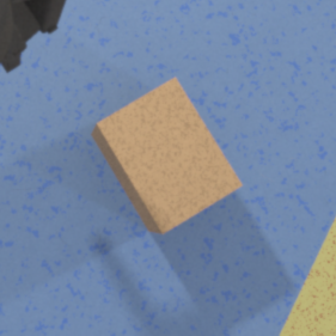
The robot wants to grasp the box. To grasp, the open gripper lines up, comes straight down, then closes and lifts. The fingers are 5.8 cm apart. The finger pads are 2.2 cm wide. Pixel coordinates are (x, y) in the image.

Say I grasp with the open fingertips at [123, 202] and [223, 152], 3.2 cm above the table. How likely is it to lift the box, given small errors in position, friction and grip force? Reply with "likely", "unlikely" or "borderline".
likely
